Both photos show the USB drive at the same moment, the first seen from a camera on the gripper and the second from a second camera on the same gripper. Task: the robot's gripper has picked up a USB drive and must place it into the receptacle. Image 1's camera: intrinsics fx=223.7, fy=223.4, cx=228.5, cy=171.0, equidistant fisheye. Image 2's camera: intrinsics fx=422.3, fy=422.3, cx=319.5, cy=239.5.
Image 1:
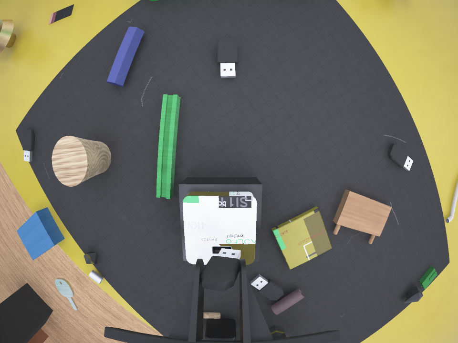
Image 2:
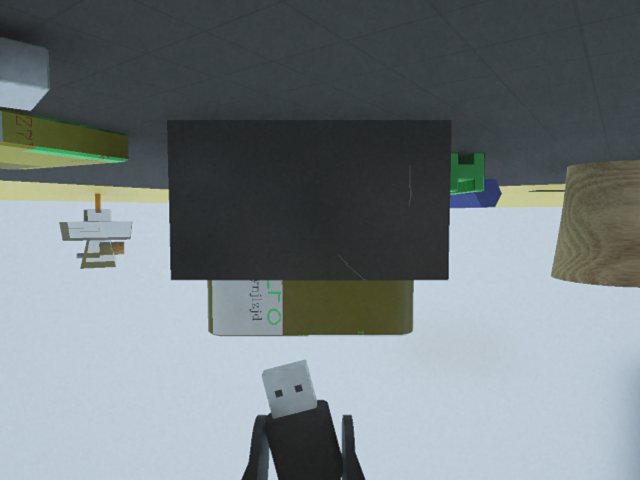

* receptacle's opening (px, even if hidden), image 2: (306, 323)
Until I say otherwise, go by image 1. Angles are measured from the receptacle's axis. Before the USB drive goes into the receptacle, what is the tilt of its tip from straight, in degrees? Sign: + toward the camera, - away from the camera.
+3°
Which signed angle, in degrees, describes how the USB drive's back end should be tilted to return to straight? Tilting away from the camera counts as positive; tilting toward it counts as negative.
-3°
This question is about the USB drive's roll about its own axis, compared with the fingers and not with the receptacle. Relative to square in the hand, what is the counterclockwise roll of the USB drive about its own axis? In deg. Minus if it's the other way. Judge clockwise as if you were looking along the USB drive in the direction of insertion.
0
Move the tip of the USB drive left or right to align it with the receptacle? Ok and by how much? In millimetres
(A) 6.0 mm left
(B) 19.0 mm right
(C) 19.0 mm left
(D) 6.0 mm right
A
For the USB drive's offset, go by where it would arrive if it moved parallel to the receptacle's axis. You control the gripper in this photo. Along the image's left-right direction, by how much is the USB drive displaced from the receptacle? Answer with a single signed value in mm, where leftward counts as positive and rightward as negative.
-6.0 mm
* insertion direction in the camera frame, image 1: [0.00, -0.12, 0.99]
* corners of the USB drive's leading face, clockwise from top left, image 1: (221, 247), (240, 250), (240, 256), (221, 254)
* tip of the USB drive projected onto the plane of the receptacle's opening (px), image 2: (283, 317)
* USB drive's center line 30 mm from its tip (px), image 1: (216, 280)
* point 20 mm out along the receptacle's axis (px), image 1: (220, 265)
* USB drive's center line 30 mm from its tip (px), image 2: (312, 475)
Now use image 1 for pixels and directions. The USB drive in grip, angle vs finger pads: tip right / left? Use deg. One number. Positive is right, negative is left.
15
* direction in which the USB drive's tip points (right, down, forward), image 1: [0.25, -0.16, 0.96]
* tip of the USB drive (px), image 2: (283, 366)
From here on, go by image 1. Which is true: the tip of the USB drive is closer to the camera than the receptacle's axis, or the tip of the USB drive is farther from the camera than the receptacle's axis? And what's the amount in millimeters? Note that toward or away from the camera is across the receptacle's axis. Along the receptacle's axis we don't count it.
closer, 5.6 mm
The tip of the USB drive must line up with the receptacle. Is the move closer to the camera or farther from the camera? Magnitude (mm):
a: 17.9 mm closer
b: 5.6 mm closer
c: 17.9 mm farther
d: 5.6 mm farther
d
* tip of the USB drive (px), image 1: (231, 252)
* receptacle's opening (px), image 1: (221, 250)
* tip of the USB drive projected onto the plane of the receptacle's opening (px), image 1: (231, 243)
